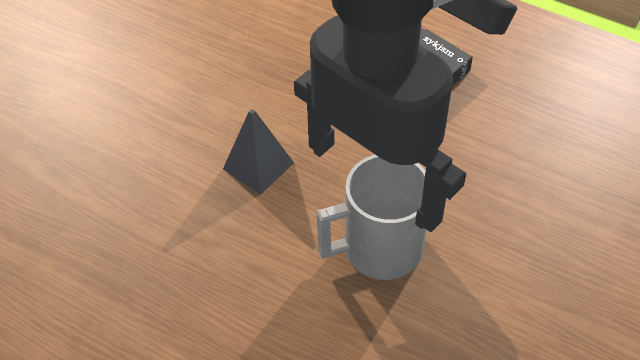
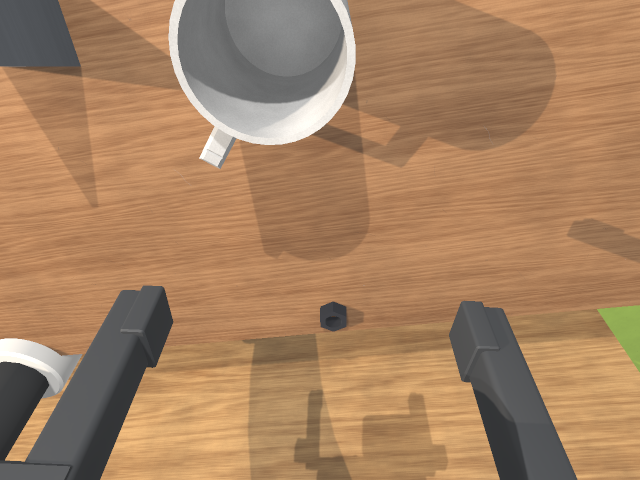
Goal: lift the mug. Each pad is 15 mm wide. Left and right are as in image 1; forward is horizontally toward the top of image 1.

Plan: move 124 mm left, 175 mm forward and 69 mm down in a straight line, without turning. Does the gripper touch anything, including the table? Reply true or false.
false
